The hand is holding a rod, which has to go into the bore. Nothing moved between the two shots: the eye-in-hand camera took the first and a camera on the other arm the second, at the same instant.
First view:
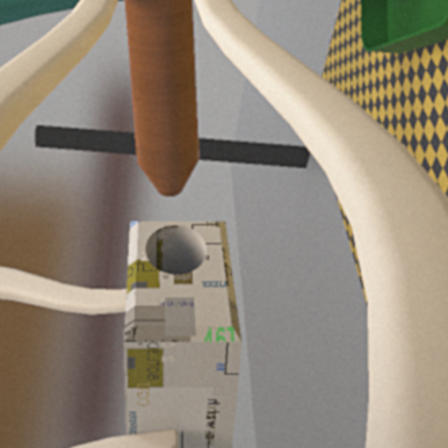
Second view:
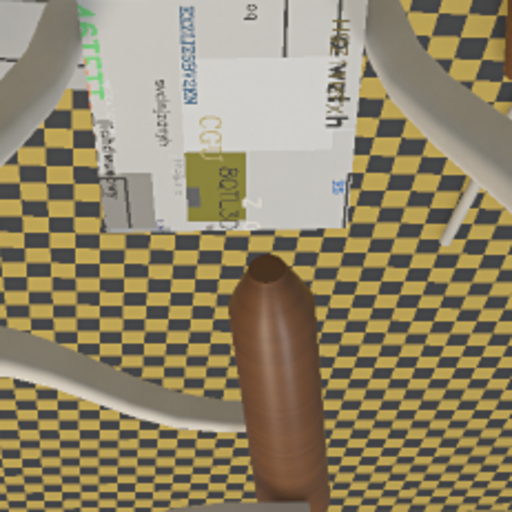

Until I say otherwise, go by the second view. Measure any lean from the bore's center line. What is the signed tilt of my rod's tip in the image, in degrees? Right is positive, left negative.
-5°
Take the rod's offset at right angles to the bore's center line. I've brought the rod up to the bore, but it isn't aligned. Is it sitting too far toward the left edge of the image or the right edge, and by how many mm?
The right edge, 0.8 mm
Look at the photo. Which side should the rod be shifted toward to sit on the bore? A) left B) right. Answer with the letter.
A
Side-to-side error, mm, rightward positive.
0.8 mm
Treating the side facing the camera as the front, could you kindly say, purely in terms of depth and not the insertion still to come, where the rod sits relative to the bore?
In front of it
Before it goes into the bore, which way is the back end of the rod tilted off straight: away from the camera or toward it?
The back end is tilted 3° toward the camera.
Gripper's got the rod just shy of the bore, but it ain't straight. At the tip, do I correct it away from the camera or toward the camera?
Toward
